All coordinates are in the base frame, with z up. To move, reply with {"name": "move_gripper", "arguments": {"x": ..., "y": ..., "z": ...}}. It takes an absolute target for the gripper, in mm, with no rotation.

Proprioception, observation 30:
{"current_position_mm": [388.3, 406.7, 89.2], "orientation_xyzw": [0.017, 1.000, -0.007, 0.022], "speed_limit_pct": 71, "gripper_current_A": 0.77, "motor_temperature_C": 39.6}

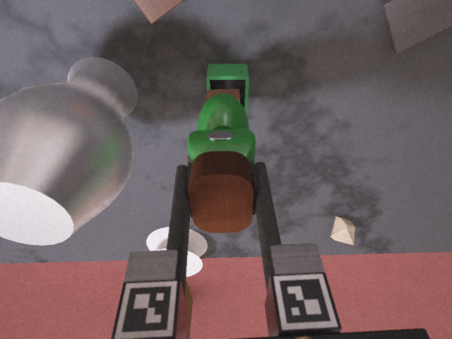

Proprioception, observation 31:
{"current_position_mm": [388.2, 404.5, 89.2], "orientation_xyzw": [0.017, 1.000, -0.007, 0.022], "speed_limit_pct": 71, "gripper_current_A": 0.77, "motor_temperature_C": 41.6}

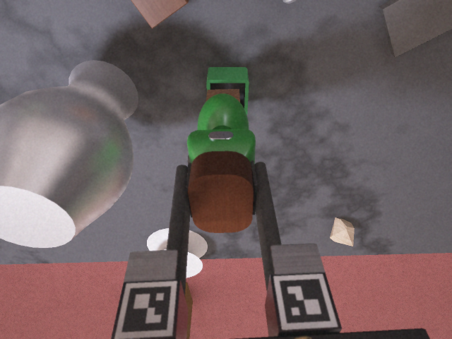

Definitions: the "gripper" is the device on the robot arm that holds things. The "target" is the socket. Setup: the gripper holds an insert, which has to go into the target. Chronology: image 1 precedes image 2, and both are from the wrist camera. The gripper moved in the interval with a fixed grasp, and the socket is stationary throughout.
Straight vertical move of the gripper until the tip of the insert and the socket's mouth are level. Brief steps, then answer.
Now at [388.2, 404.5, 89.2]
Move by [0.0, 0.0, -6.3]
x: 388.2 + 0.0 = 388.2
y: 404.5 + 0.0 = 404.5
z: 89.2 - 6.3 = 82.9
Answer: {"name": "move_gripper", "arguments": {"x": 388.2, "y": 404.5, "z": 82.9}}
